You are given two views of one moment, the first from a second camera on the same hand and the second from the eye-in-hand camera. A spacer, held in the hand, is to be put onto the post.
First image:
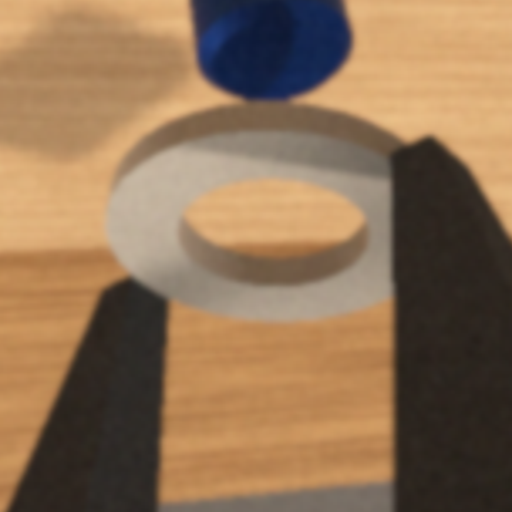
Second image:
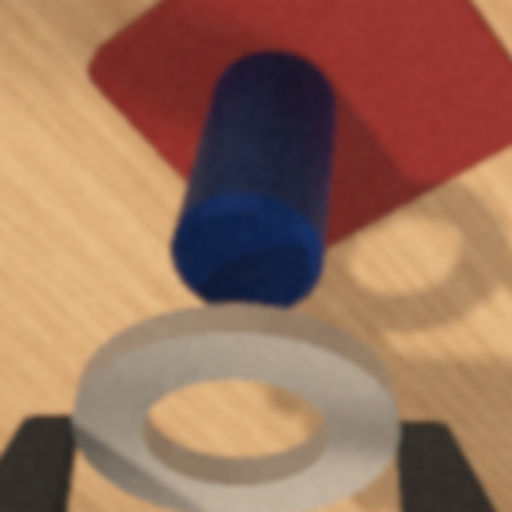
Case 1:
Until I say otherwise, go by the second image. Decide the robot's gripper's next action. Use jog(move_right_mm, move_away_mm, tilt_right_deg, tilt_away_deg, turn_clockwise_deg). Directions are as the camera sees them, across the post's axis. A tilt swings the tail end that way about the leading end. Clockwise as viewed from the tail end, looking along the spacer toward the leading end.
jog(-2.3, -4.0, -6, -9, 0)
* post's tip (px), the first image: (277, 62)
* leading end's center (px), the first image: (274, 205)
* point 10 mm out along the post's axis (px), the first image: (287, 116)
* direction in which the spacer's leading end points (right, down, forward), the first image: [0.02, -0.71, 0.70]
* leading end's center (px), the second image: (236, 406)
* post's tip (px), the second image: (245, 265)
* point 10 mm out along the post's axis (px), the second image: (237, 307)
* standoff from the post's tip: 26 mm
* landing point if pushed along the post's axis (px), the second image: (256, 287)
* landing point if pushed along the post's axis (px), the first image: (250, 56)
